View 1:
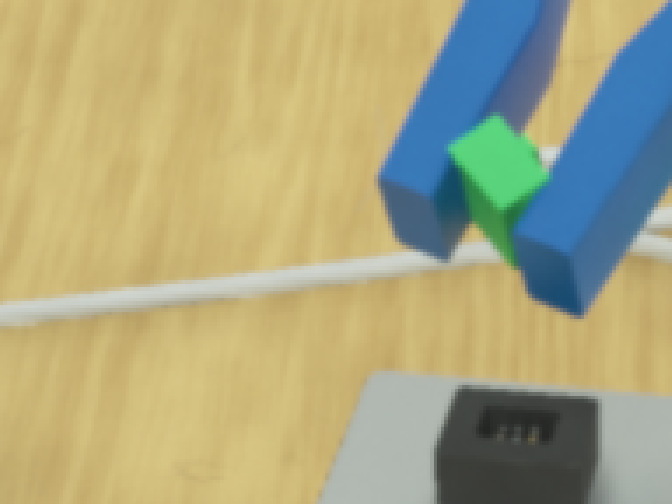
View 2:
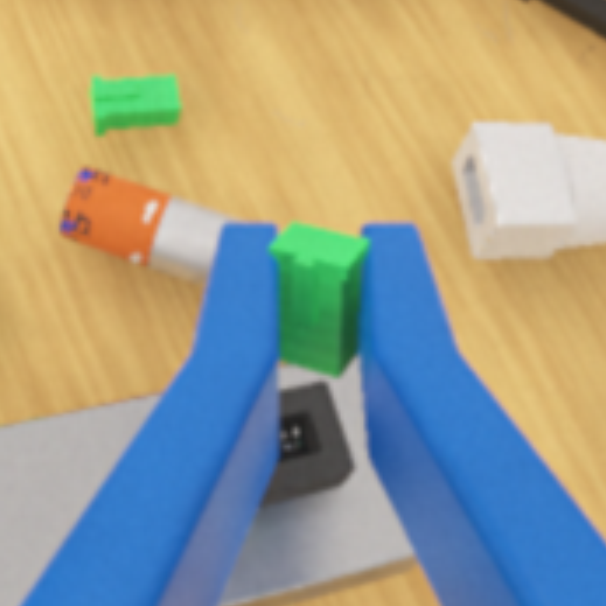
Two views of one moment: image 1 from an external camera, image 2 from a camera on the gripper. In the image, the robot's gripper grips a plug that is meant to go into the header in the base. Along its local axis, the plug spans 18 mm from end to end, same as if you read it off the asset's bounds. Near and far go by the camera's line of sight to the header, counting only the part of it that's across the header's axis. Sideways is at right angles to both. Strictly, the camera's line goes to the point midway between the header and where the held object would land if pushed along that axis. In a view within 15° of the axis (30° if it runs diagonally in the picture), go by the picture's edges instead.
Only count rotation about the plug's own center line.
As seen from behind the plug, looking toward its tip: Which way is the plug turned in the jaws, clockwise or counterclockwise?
Clockwise
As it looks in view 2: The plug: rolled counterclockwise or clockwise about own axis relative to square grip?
Clockwise
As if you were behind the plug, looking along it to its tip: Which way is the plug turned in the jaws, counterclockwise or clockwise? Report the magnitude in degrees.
27° clockwise
